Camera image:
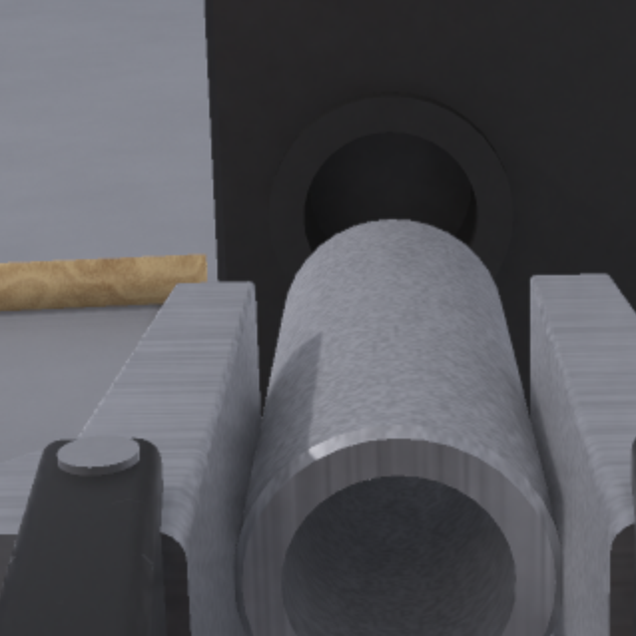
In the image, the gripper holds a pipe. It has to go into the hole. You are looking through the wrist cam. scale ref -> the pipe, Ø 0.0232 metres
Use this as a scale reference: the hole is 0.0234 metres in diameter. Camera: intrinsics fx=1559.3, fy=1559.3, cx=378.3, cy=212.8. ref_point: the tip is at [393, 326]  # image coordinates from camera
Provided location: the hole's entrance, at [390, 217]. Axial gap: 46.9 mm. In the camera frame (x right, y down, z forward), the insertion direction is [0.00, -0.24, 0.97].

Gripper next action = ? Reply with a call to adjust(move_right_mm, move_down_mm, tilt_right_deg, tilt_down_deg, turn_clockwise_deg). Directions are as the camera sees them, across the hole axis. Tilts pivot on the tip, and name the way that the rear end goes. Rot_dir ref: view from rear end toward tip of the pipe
adjust(0.0, 0.0, 0, 0, 0)
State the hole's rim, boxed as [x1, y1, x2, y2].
[304, 132, 477, 300]
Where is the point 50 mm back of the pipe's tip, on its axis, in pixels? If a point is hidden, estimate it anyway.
[397, 536]
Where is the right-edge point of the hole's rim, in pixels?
[477, 217]
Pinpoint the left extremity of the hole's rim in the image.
[303, 217]
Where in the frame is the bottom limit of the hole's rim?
[390, 300]
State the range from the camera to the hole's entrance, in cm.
21.0 cm
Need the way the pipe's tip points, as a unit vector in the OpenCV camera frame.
[0.00, -0.24, 0.97]
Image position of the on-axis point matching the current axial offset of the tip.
[393, 326]
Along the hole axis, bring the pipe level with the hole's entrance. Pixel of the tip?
[391, 217]
